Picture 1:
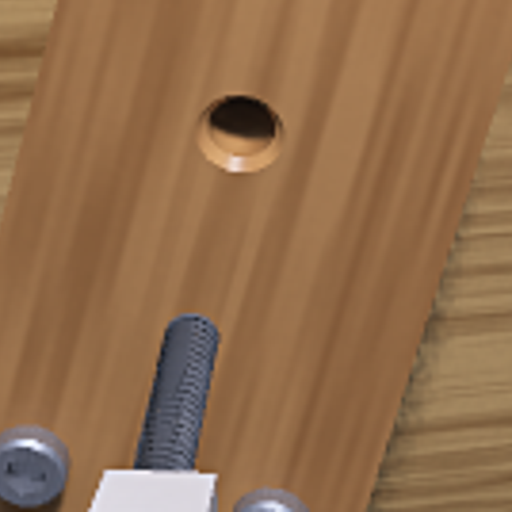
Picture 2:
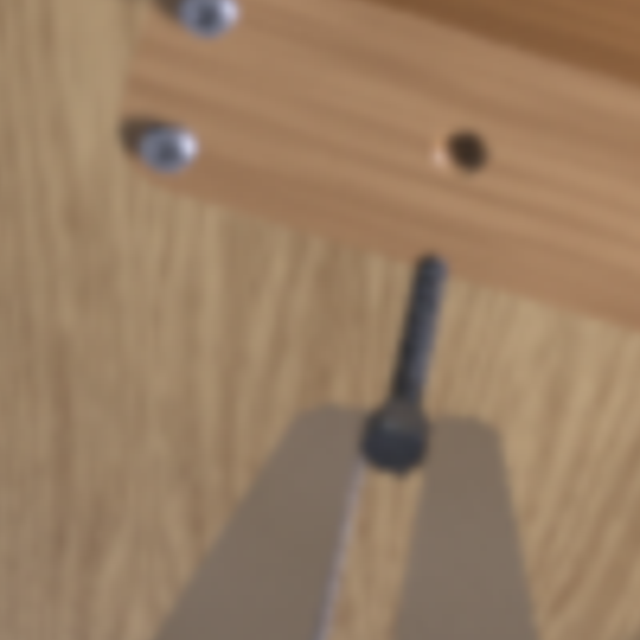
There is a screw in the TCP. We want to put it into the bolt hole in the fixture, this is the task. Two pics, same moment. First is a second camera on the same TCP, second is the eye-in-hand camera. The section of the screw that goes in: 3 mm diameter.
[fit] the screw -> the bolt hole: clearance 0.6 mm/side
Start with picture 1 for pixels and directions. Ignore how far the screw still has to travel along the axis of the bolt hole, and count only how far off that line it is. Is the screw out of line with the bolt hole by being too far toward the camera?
No
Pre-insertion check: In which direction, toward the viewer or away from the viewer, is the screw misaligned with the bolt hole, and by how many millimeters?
Away from the viewer, 0.8 mm
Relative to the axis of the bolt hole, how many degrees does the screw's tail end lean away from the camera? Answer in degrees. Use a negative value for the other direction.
1
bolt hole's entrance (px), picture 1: (240, 133)
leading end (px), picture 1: (192, 334)
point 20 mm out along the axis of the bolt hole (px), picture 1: (189, 361)
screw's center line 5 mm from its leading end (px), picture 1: (178, 400)
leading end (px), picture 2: (431, 267)
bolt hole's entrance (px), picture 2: (461, 152)
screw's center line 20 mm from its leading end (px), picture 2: (394, 451)
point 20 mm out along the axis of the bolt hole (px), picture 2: (436, 295)
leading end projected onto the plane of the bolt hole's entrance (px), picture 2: (453, 148)
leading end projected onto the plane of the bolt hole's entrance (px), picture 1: (234, 144)
